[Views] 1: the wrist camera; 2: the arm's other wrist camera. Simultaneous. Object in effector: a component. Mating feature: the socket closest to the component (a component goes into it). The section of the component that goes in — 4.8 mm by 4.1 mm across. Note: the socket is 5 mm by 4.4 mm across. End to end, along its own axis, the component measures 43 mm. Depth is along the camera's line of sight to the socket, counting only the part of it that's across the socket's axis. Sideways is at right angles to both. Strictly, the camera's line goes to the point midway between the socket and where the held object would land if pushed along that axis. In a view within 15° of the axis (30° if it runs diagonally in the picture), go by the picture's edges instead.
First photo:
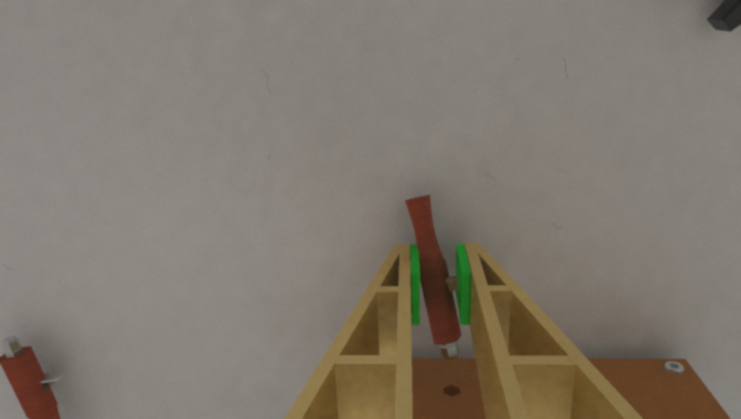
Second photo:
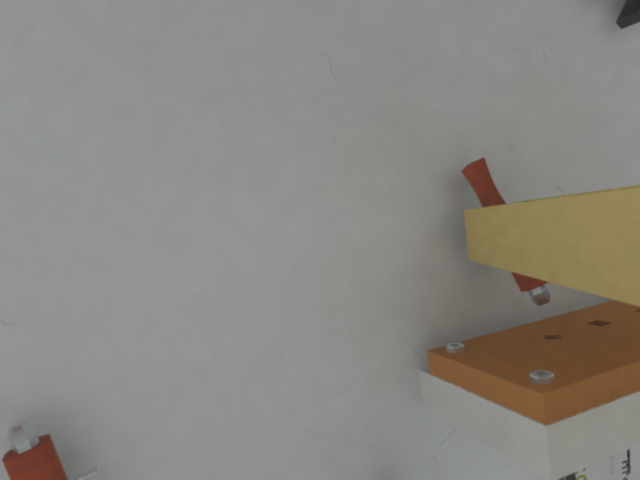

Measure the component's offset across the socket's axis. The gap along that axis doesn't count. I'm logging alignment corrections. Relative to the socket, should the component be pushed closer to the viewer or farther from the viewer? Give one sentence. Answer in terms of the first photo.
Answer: It should be pushed closer to the viewer.
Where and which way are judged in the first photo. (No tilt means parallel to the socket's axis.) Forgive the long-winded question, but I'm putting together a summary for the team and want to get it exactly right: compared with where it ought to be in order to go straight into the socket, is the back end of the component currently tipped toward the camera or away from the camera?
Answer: Away
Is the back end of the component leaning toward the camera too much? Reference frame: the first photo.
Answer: No
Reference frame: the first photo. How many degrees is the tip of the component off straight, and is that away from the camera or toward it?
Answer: 17°, toward the camera
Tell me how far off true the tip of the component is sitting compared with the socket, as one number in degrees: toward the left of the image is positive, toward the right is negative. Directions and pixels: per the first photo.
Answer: -13°
